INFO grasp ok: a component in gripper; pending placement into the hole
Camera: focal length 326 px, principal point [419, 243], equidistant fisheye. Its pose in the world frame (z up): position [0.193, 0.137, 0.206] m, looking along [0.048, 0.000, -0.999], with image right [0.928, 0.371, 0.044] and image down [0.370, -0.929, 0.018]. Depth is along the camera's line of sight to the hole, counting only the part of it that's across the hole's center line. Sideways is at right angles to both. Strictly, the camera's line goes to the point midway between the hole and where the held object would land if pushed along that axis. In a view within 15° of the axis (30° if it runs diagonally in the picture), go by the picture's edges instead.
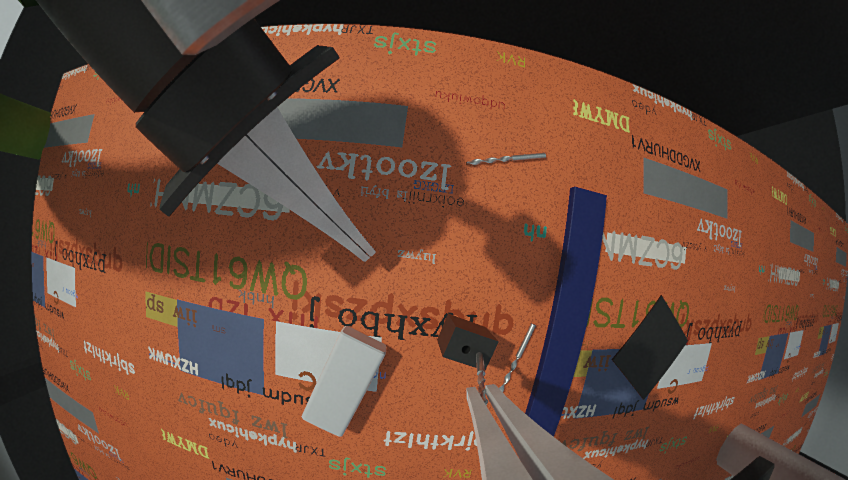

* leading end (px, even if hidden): [479, 355]
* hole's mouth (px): [466, 349]
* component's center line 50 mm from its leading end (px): [483, 398]
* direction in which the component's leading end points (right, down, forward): [0.14, -0.04, 0.99]
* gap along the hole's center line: 3.7 mm
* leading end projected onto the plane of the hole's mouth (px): [477, 352]
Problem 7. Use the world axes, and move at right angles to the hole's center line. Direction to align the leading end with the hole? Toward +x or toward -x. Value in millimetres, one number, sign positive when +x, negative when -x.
-7.3
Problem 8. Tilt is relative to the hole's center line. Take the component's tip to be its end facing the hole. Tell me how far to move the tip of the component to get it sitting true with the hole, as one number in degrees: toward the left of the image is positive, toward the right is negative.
10°
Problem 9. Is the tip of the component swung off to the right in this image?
Yes.
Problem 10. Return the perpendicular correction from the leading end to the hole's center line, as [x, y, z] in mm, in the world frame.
[-7.3, -0.4, 0.0]
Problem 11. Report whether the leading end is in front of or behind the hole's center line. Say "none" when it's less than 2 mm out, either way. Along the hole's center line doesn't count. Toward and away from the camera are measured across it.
behind
